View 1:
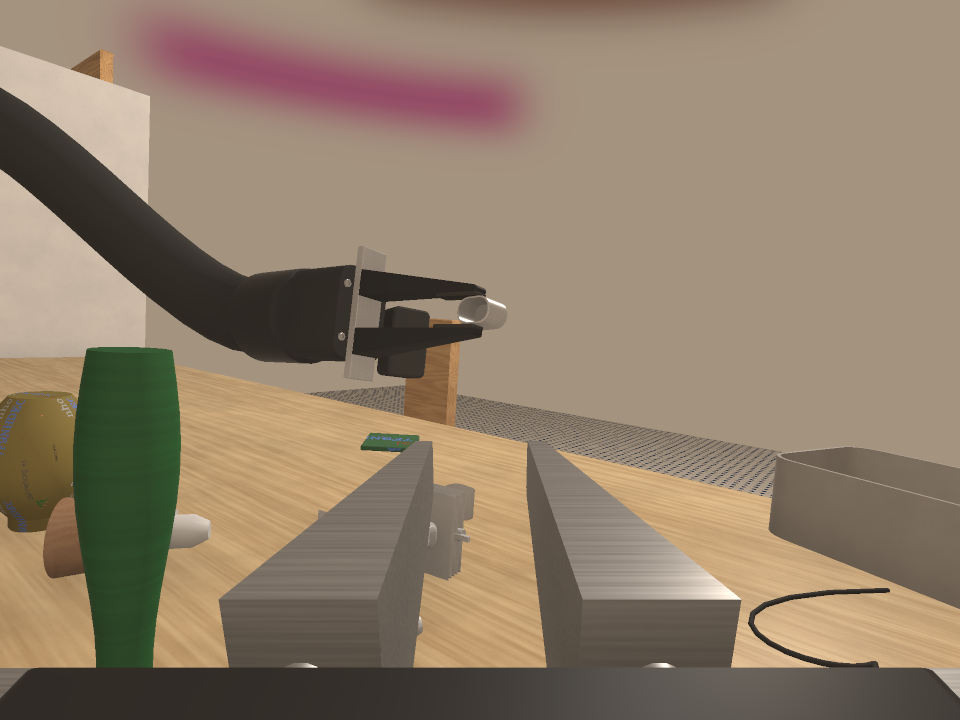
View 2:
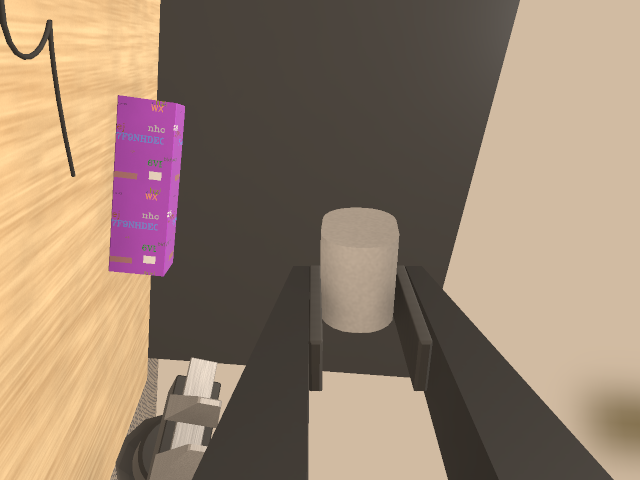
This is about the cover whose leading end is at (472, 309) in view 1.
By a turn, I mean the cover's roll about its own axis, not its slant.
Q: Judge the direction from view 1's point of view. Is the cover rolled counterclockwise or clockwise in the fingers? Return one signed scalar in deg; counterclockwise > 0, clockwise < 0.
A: +4
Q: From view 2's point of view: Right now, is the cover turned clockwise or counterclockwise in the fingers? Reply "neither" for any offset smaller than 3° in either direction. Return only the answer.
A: clockwise
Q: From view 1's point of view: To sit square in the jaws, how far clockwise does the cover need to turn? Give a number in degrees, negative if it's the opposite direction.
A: +4
